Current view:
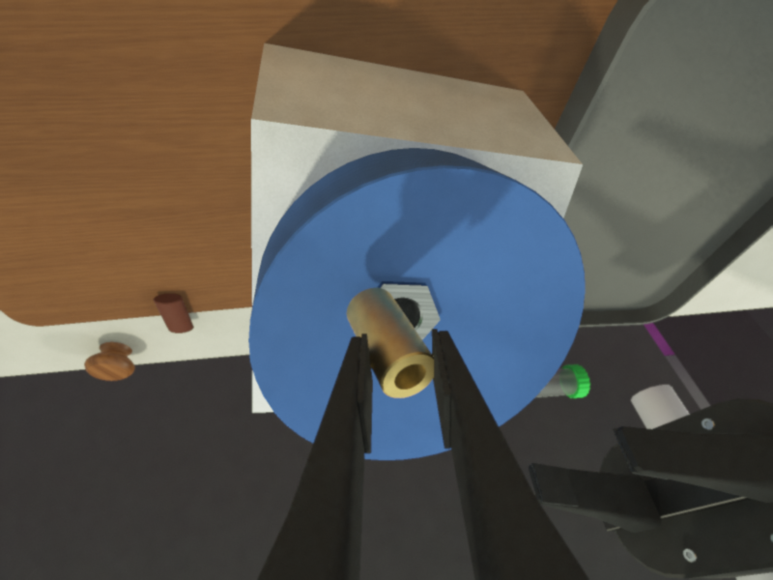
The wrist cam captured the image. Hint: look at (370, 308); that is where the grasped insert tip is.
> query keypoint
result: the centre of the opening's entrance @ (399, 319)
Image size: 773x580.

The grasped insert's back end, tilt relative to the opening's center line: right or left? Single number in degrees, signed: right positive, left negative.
7

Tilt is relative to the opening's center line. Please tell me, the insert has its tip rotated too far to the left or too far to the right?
Too far to the left.

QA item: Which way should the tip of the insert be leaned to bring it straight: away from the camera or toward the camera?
The tip should be leaned 8° away from the camera.

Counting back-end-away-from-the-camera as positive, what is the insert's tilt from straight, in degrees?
8 degrees

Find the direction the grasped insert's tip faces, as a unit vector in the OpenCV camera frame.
[-0.36, -0.53, 0.77]

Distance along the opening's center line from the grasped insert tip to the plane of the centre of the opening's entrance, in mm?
8.6 mm

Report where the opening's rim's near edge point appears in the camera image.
(392, 301)

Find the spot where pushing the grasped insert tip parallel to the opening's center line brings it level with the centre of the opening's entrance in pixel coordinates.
(365, 293)

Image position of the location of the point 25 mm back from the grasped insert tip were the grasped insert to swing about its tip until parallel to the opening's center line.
(391, 369)

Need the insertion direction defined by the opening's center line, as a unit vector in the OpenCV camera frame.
[-0.21, -0.47, 0.86]

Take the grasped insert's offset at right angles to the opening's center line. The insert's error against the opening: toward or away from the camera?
Toward

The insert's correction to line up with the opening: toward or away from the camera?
Away

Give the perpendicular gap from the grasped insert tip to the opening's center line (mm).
14.1 mm
